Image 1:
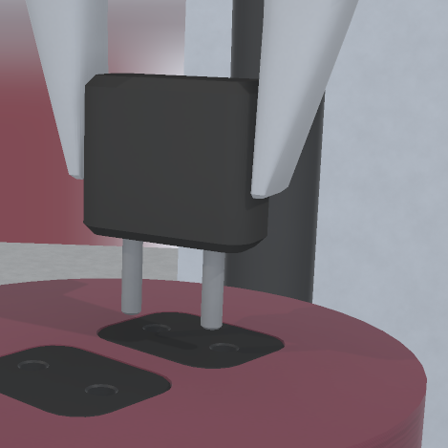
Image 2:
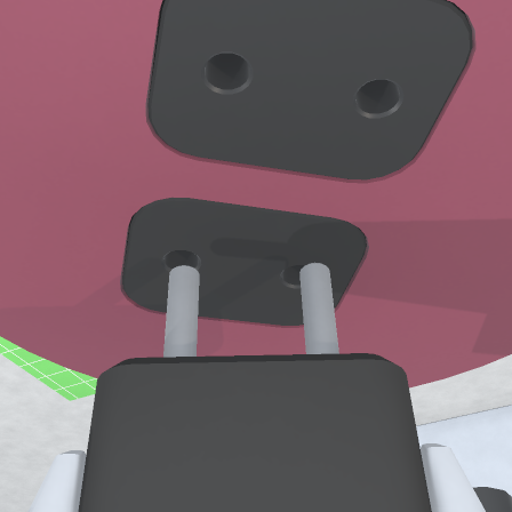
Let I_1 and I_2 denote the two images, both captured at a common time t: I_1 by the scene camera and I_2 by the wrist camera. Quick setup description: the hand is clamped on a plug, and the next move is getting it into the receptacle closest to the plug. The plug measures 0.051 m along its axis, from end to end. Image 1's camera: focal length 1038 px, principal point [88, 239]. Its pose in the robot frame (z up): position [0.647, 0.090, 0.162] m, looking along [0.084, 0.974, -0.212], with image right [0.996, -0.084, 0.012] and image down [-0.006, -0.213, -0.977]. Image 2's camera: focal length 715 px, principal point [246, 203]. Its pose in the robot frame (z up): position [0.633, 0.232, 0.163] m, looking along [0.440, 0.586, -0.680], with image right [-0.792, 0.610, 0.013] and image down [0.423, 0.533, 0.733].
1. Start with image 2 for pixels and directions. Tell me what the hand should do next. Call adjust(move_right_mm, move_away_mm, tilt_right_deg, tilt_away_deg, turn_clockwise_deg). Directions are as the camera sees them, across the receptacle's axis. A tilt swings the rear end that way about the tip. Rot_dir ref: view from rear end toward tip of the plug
adjust(-1.3, 6.8, 0, 0, 13)
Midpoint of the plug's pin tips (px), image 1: [170, 320]
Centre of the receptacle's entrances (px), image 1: [189, 337]
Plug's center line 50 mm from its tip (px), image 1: [177, 81]
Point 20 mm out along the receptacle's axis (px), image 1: [192, 247]
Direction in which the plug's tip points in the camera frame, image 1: [-0.01, 0.98, 0.21]
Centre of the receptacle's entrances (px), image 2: [241, 269]
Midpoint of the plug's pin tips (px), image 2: [249, 270]
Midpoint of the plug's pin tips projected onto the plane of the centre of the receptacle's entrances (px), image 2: [249, 242]
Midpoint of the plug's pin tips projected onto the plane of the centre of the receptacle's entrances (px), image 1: [169, 344]
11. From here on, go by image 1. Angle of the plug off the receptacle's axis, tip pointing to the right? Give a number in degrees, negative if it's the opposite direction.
0.0
